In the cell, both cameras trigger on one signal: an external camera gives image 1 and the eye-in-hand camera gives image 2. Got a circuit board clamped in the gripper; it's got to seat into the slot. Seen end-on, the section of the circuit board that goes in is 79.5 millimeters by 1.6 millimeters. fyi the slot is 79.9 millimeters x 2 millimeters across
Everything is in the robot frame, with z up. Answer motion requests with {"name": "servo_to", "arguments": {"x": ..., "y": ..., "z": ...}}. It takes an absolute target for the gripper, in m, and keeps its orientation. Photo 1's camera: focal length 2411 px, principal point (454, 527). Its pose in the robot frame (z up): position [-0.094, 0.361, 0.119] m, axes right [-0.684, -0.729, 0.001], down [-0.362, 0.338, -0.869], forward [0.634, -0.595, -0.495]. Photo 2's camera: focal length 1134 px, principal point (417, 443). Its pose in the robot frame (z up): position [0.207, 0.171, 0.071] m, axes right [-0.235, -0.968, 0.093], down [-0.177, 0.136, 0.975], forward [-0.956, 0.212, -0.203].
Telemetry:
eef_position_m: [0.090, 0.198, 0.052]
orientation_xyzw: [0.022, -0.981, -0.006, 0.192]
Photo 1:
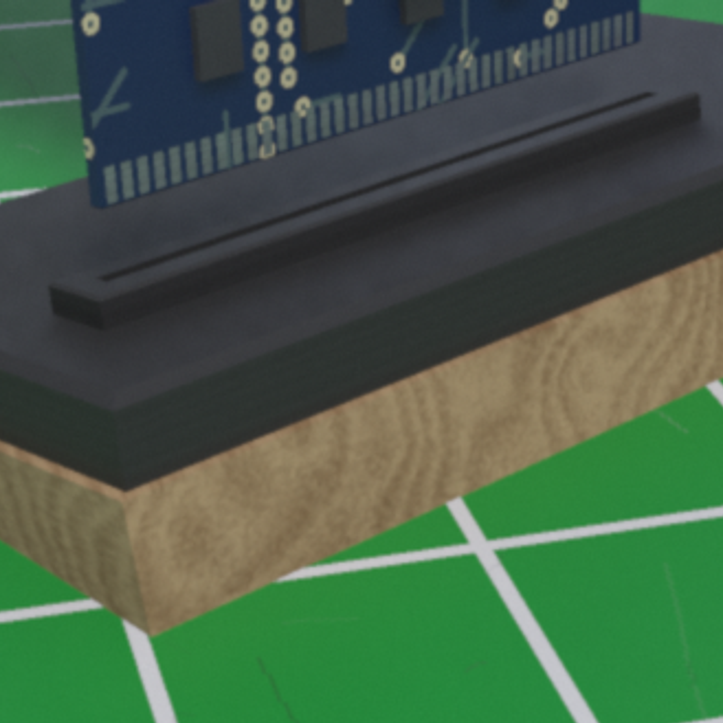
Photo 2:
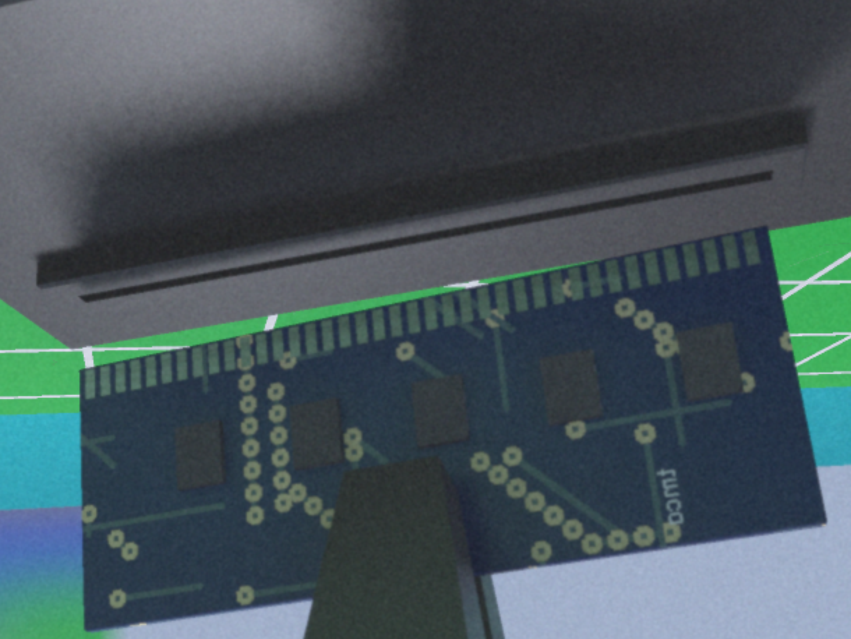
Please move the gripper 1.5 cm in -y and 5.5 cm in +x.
{"name": "servo_to", "arguments": {"x": 0.145, "y": 0.183, "z": 0.052}}
